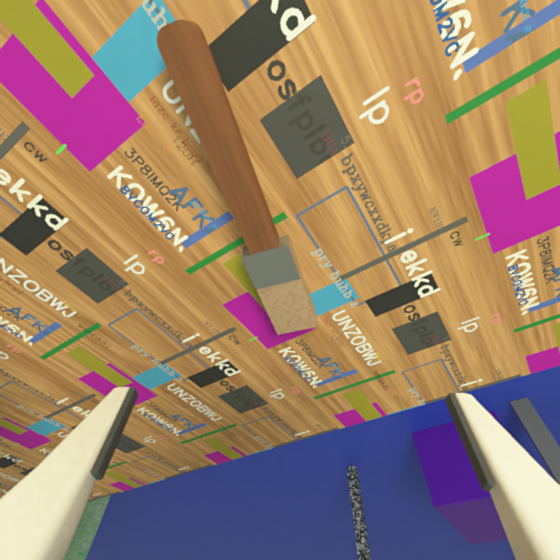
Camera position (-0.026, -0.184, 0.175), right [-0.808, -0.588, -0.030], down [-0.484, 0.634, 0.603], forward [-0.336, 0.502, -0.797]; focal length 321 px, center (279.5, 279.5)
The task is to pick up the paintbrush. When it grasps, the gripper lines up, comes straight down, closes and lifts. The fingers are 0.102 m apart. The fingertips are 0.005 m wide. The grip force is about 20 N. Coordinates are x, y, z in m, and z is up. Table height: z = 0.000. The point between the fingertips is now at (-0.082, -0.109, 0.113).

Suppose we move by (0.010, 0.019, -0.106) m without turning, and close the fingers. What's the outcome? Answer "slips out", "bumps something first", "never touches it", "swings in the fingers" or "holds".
holds
